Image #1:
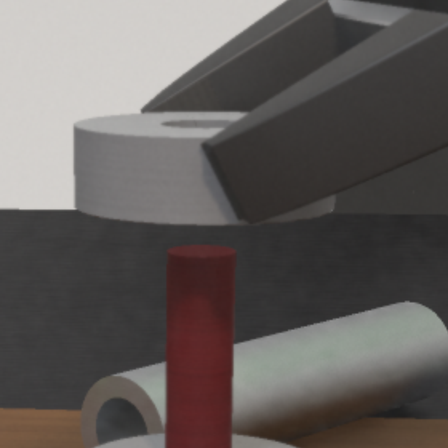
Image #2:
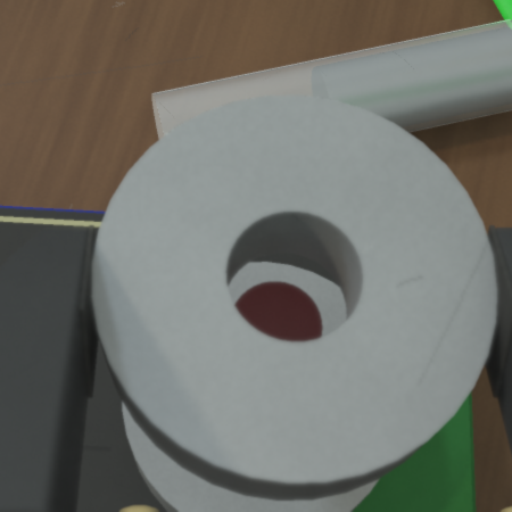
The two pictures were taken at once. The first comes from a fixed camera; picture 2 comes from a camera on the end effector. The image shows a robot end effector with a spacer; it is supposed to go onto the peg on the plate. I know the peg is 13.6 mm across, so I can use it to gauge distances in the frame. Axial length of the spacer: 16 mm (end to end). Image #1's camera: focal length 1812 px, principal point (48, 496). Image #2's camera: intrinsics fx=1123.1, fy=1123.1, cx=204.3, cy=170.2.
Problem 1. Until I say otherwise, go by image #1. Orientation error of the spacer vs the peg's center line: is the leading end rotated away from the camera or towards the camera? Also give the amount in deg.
0.8° towards
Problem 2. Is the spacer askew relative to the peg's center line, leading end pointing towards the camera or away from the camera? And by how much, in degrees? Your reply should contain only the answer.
0.8° towards
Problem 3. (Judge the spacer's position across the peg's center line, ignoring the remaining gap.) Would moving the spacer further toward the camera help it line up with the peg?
Yes
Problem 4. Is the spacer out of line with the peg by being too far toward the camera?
No
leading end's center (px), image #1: (203, 206)
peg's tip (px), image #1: (201, 250)
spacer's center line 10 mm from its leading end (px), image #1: (204, 154)
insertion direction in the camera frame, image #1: [0.01, 0.95, 0.31]
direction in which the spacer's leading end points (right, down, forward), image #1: [0.01, 0.96, 0.29]
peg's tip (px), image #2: (275, 325)
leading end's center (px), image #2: (284, 311)
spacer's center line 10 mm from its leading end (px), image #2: (290, 289)
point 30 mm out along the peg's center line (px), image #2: (290, 256)
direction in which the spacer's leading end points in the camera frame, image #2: [-0.01, 0.40, 0.92]
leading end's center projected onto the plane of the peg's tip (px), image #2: (280, 328)
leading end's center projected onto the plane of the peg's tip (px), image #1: (202, 250)
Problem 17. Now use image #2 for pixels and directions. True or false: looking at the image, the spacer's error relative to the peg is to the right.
True
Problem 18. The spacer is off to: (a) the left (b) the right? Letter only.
b
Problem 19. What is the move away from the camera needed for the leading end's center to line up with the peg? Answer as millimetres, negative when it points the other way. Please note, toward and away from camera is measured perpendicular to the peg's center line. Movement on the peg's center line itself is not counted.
0.3
